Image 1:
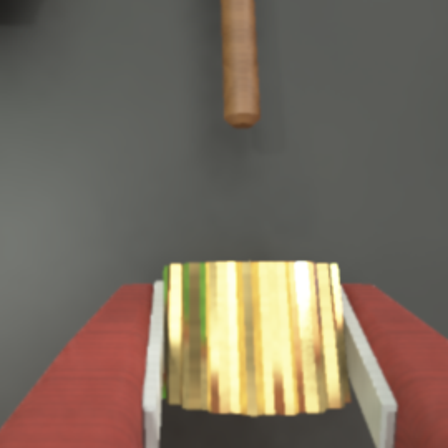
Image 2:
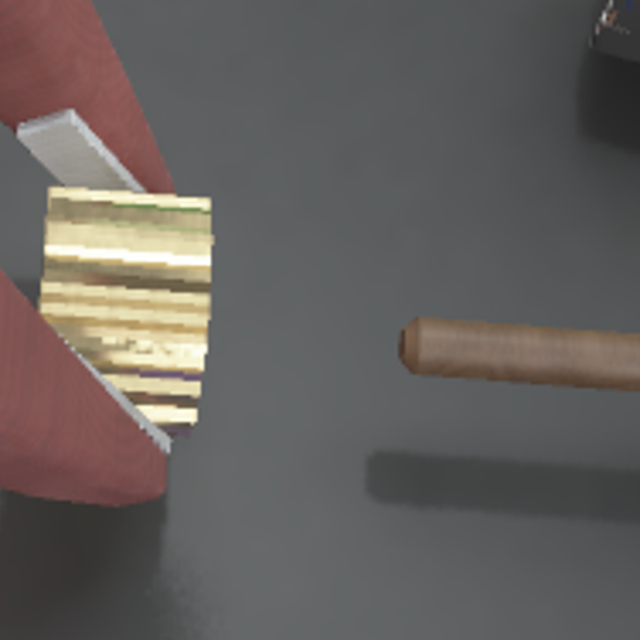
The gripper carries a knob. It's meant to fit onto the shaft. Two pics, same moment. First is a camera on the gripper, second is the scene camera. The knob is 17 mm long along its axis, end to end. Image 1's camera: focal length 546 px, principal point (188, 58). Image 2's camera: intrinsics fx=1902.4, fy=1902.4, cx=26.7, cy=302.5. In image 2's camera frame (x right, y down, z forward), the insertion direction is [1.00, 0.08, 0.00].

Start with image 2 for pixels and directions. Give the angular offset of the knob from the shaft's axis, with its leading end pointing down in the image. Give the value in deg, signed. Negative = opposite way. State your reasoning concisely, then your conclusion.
Leading end at (197, 317)
10 mm back along its center line: (102, 309)
If it were straight, that would be at (102, 309)
The difference has a component of 0.0 px up in the image
At about 9.47 px/mm, that's 0.0 / 9.47 = 0.0 mm
Its tail end leans asin(0.0 / 10) = 0° that way
Answer: 0
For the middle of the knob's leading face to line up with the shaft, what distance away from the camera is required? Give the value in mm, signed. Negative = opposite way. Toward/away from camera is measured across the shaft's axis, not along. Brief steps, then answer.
Image 2: leading end at (197, 317), shaft at (402, 344)
Image 1: leading end at (249, 266), shaft at (242, 126)
Let g be the gap along the axis, d the offset away from image 2's camera, and s the offset downward in image 2
s ≈ -1.3 mm
In image 2 it looks 21.4 mm out along the axis: 0.98 g + 0.2 d = 21.4
In image 1 it looks 0.2 mm across the axis (right is positive): -0.6 d + 0.8 s = 0.2
Solving: g = 22.3 mm, d = -2.1 mm
Answer: 2.1
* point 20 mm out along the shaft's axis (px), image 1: (247, 251)
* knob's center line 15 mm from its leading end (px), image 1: (254, 383)
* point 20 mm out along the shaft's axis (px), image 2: (215, 330)
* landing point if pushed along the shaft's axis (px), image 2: (406, 333)
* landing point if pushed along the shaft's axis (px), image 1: (243, 122)
